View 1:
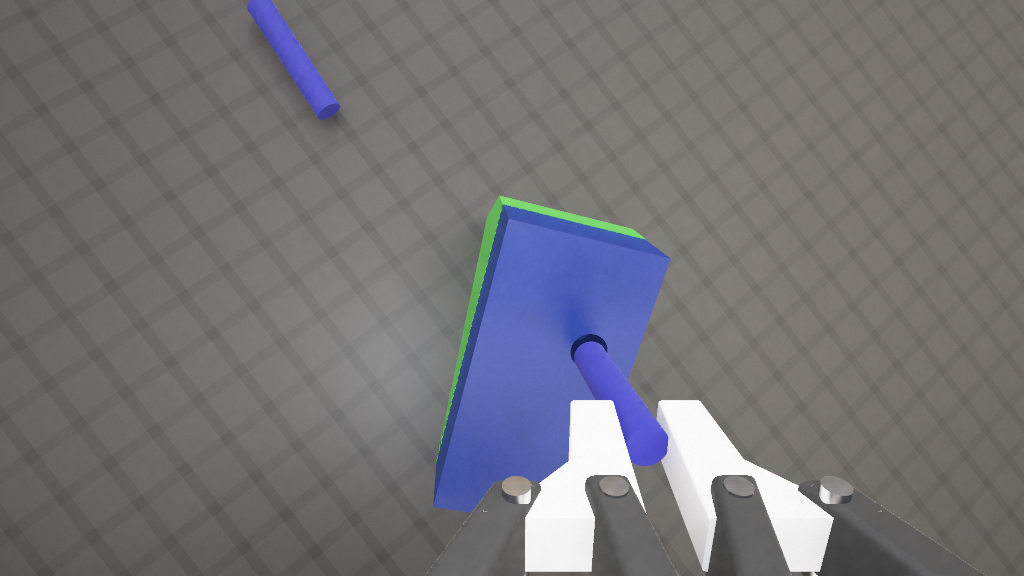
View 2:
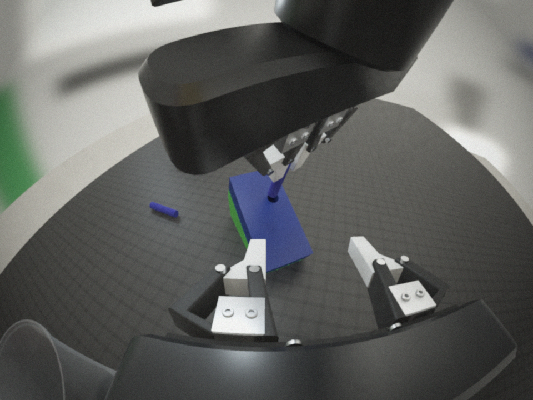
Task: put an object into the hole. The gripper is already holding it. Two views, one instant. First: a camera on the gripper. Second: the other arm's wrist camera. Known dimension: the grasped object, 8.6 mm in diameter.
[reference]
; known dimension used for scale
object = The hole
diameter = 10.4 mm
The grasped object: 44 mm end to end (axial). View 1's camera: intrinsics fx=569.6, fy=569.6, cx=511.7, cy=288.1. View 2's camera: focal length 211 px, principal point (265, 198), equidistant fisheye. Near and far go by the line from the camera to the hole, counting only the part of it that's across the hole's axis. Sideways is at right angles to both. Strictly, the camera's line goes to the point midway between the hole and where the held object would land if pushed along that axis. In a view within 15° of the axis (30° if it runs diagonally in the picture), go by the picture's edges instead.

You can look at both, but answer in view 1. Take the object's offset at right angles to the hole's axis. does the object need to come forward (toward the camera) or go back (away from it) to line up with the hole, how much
back, 1.9 mm

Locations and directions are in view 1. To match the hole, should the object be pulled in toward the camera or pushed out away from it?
Pushed out

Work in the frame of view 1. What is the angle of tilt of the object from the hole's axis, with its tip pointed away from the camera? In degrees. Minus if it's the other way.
0.9

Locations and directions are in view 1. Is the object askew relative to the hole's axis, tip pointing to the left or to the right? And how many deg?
2.9° left

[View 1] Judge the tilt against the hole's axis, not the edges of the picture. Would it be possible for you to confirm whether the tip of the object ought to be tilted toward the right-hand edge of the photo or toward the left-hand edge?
It ought to be tilted toward the right-hand edge.

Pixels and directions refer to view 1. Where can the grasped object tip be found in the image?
(589, 356)

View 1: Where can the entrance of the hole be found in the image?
(589, 351)

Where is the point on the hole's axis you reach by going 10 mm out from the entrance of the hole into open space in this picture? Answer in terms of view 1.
(597, 367)

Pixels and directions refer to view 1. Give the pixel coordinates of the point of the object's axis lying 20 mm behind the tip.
(611, 390)

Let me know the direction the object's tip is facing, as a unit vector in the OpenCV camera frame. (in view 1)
[-0.12, -0.27, 0.95]

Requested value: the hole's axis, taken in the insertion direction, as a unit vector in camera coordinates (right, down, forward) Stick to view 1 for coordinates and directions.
[-0.08, -0.31, 0.95]

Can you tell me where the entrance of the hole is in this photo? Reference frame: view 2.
(273, 197)

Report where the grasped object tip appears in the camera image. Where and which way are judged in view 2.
(272, 193)

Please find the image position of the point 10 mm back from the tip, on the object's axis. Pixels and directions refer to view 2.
(275, 187)

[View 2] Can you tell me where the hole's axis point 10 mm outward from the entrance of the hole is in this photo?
(275, 192)

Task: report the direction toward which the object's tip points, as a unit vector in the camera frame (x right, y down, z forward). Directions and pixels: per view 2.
[-0.19, 0.51, 0.84]

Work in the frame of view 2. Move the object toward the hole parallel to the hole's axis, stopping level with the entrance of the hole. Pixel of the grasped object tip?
(270, 197)

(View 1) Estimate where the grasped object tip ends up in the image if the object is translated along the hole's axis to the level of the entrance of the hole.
(584, 346)
